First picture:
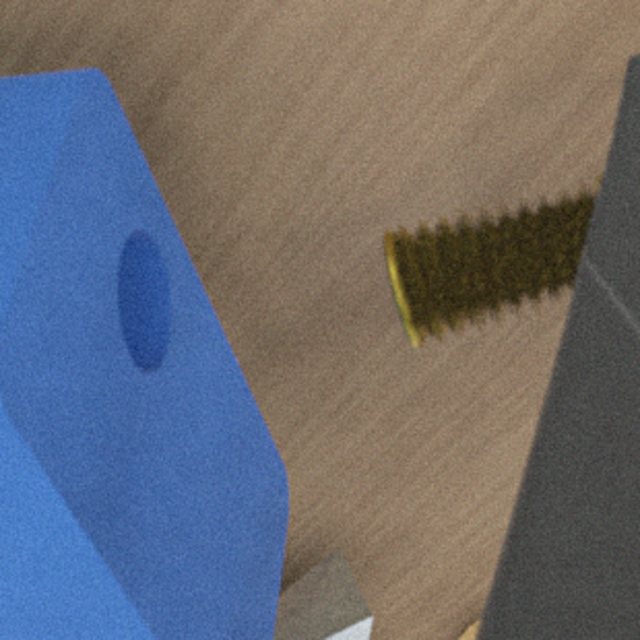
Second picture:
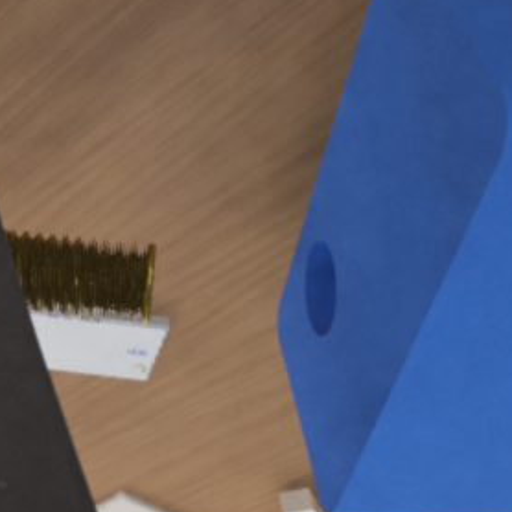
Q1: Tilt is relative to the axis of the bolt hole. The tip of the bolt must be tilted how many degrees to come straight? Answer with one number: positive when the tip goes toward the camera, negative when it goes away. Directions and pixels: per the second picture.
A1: -8.4°
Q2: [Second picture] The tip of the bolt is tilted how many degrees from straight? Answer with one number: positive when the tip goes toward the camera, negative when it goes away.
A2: +8.4°
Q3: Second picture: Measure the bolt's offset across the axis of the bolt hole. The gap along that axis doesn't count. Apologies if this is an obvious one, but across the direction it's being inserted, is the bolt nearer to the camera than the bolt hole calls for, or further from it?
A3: nearer
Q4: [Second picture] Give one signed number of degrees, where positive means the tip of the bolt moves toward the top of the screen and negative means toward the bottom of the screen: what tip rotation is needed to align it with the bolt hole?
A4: 5.3
